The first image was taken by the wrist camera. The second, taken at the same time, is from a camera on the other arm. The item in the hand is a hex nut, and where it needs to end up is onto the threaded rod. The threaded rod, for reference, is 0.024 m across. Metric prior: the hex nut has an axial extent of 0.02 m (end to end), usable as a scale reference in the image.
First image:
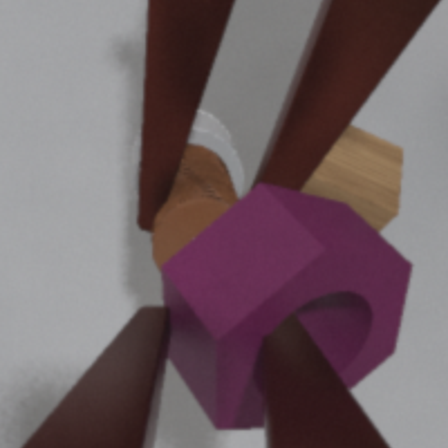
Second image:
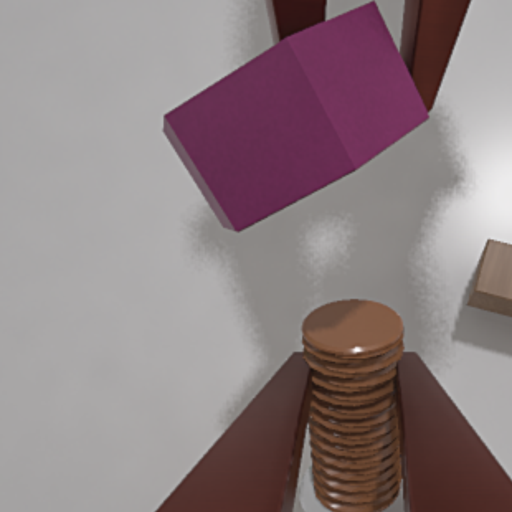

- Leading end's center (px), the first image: (255, 277)
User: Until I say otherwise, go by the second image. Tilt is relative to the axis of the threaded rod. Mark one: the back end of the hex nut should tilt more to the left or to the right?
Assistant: right
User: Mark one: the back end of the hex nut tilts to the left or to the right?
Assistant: left
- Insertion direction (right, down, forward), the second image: [0.01, 0.86, 0.52]
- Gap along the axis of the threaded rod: 36 mm
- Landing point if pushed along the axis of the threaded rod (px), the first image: (233, 214)
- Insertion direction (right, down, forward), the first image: [-0.11, -0.38, 0.92]
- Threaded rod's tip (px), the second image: (352, 322)
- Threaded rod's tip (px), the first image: (202, 246)
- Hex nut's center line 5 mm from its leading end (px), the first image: (268, 293)
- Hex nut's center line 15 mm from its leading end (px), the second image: (278, 99)
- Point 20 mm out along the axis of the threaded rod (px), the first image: (210, 281)
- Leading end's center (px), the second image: (320, 176)
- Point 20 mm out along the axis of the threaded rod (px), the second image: (349, 239)
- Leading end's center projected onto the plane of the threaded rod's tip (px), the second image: (330, 345)
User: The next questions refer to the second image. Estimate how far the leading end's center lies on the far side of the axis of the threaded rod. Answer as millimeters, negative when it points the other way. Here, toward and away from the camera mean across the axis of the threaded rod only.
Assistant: -9
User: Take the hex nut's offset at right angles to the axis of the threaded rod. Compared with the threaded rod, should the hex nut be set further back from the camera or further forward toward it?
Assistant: Further back
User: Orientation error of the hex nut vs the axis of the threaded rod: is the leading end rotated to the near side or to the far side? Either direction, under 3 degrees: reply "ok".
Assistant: Near side
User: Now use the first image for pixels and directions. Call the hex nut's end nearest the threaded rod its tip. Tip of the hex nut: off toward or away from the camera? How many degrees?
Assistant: Toward, 22.8°
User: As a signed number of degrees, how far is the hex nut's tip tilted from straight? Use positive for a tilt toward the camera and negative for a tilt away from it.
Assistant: +22.8°
